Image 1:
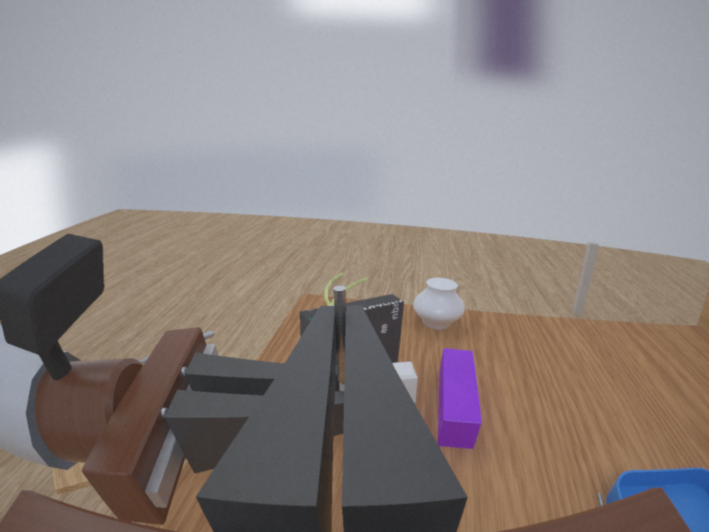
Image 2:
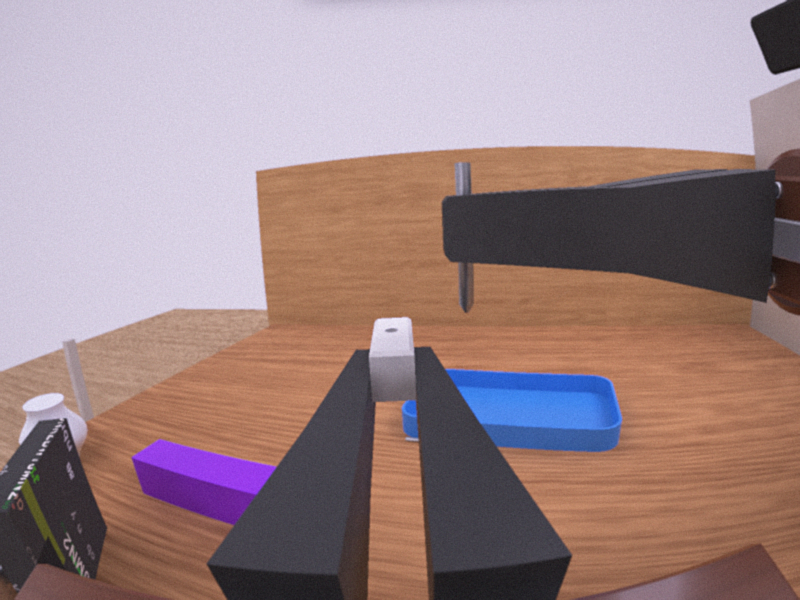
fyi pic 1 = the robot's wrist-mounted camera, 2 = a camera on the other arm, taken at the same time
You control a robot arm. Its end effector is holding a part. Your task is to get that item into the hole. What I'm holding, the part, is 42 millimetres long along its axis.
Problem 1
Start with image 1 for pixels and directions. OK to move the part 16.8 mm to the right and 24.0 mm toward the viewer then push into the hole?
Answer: Not yet. That move goes the wrong way. Shift the part 16.8 mm to the right and 24.0 mm away from the viewer. Then slide it straight in.
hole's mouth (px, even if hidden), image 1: (382, 369)
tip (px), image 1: (343, 383)
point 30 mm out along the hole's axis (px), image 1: (383, 312)
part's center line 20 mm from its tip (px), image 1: (341, 341)
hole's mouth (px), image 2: (391, 330)
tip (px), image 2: (466, 312)
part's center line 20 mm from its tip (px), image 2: (465, 241)
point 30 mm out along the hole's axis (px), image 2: (386, 239)
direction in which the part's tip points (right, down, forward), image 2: [0.05, 0.97, 0.25]
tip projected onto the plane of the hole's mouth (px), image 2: (466, 347)
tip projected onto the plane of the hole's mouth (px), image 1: (344, 403)
